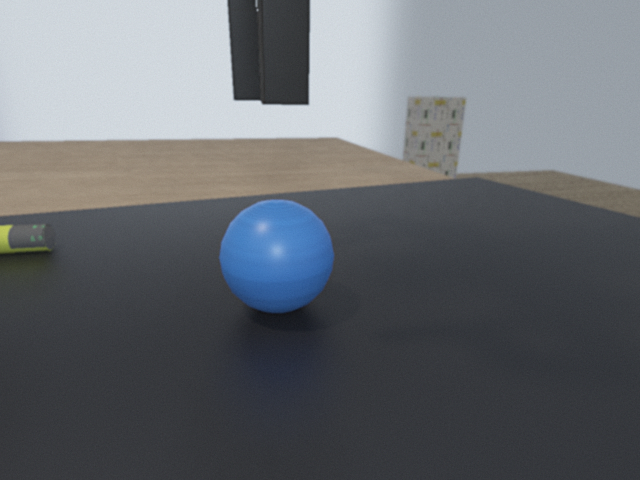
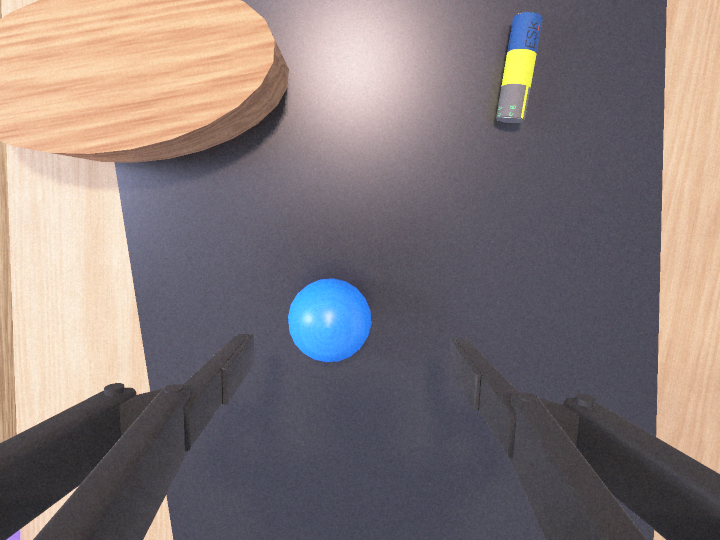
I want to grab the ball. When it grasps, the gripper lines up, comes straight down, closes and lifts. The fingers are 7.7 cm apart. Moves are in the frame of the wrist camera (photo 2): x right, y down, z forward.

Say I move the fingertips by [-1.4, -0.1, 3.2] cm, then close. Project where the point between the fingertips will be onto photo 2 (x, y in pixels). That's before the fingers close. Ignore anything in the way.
[324, 336]

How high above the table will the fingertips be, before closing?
4.5 cm

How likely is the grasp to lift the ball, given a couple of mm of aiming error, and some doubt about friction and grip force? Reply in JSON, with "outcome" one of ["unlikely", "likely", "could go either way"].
{"outcome": "unlikely"}
